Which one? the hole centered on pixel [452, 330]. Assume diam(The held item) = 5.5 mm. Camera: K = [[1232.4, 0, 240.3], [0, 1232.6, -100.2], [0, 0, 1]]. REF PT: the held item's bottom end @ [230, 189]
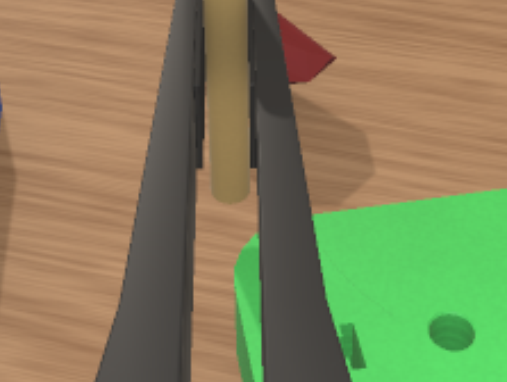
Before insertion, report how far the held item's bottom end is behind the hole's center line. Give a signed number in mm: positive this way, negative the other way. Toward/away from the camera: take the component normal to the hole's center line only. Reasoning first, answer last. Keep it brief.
Tip at [230, 189], hole at [452, 330]
Gap along the axis ≈ 5.1 mm
Pushed straight in, it lands at [231, 215]
Its miss has a component of 102.1 px away from the viewer
Scale that way ≈ 5.77 px/mm
Offset = 102.1 / 5.77 = 17.7 mm
=> 17.7
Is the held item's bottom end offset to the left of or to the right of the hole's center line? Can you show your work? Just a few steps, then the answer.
Tip at [230, 189], hole at [452, 330]
Gap along the axis ≈ 5.1 mm
Pushed straight in, it lands at [231, 215]
Its miss has a component of 223.9 px to the left
Scale that way ≈ 7.52 px/mm
Offset = 223.9 / 7.52 = 29.8 mm
=> Left
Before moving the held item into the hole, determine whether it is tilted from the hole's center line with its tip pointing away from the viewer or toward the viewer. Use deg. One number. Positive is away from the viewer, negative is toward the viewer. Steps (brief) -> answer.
If it were straight, the held item would be seen about 46° from end-on
It's seen about 43° from end-on
Its tail end leans 46 - 43 = 3° toward the viewer, so its tip points away from the viewer
=> 3
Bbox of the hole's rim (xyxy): [429, 312, 475, 349]
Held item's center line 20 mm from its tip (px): [227, 80]
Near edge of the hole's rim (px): [453, 349]
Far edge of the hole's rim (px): [451, 312]
